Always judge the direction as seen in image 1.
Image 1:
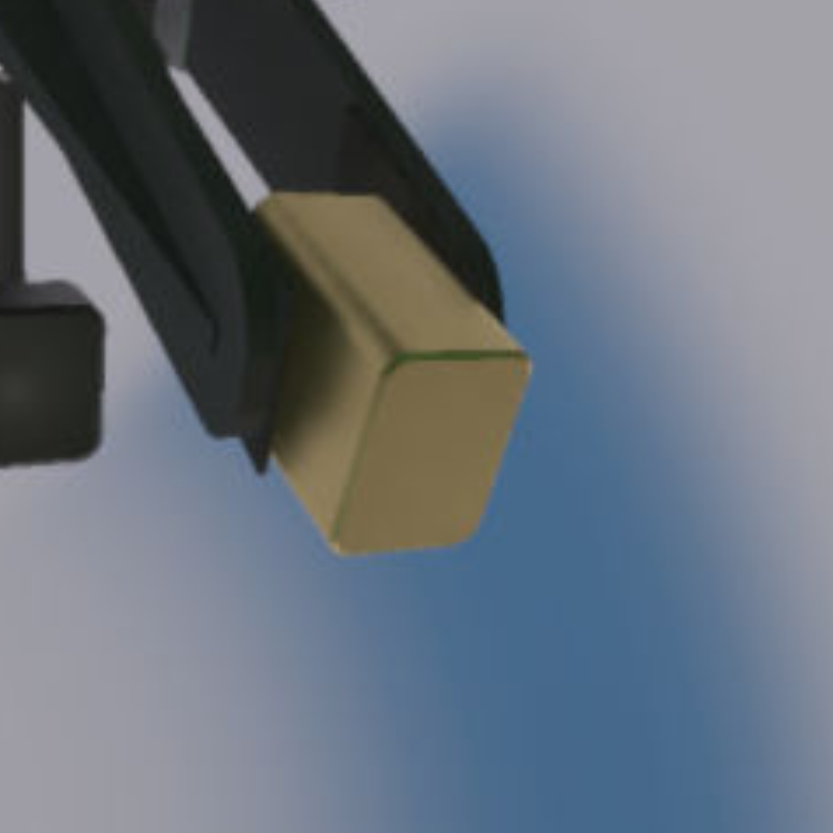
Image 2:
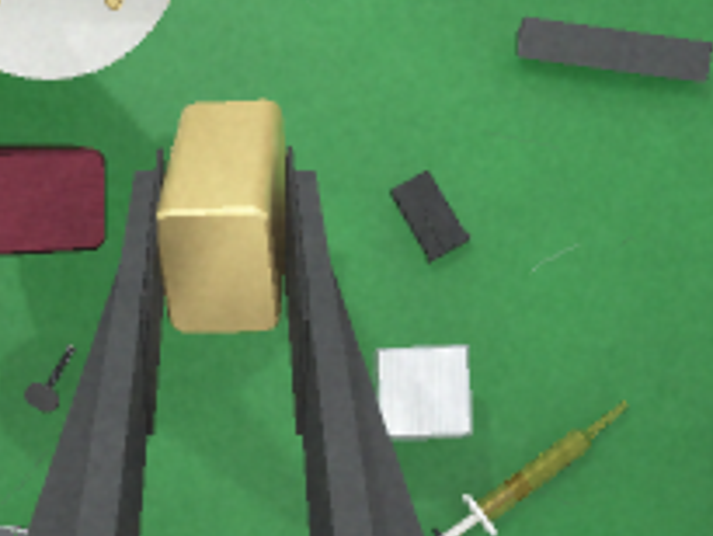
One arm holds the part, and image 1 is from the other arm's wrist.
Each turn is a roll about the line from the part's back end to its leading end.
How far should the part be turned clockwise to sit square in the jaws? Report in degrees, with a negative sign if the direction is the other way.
-6
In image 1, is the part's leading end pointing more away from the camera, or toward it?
toward
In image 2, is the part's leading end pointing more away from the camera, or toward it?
away
